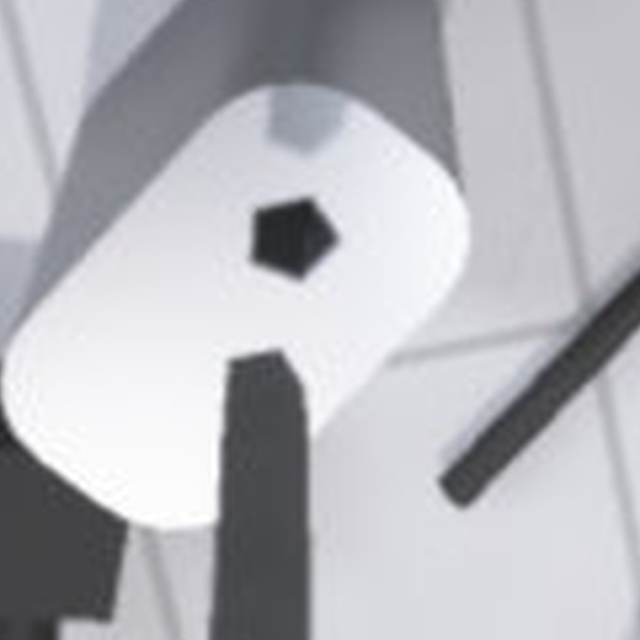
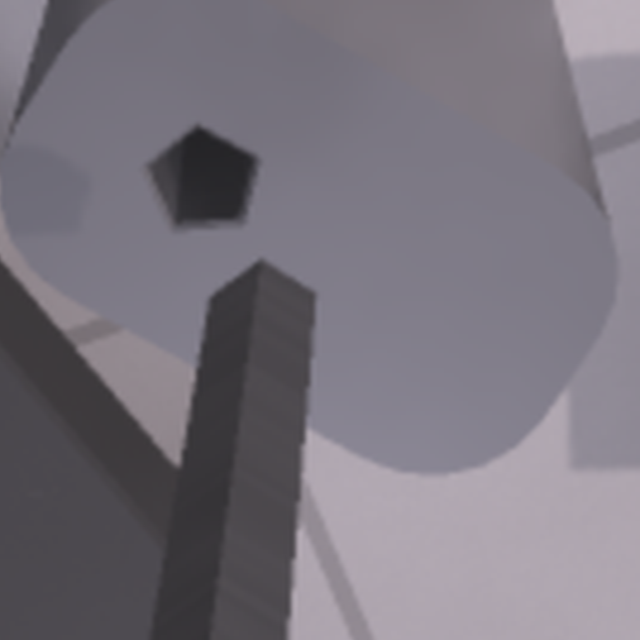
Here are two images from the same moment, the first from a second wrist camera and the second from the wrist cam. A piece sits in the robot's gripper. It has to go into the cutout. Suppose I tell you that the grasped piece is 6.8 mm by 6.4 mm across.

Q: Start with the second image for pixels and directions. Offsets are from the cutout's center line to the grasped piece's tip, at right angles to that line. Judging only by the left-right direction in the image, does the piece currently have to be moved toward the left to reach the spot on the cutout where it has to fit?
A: Yes

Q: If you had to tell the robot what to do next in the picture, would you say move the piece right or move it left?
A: I'd say move it left.

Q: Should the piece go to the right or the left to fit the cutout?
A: It should go to the left.

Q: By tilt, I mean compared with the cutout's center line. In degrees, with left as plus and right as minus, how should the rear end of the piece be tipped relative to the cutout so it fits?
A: -2°

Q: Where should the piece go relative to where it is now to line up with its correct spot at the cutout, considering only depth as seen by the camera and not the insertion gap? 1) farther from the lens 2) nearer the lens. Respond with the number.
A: 2
